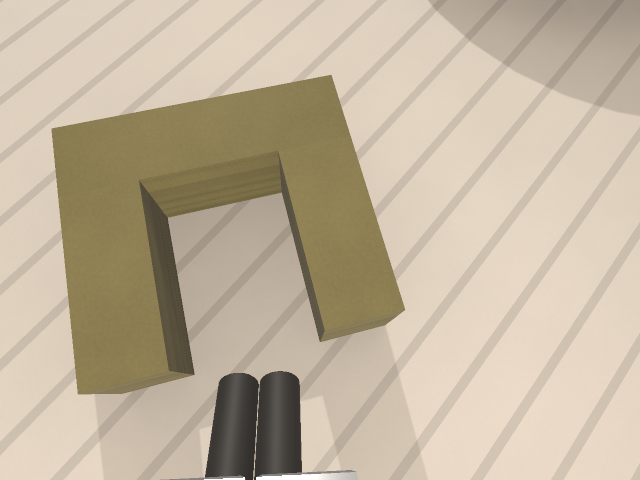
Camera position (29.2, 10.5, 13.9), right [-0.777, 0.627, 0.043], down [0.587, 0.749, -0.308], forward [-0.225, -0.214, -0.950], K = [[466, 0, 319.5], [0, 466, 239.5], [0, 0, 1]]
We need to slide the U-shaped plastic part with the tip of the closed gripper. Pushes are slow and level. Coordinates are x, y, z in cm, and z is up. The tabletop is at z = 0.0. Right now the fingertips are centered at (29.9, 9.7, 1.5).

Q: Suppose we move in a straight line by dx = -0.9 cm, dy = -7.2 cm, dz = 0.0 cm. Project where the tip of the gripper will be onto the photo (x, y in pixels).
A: (135, 162)

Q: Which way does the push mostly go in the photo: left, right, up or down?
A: up

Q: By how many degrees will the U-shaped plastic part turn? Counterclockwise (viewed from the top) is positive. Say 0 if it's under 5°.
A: -37

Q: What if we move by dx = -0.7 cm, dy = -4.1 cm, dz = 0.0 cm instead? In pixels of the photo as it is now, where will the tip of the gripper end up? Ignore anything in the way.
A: (189, 244)
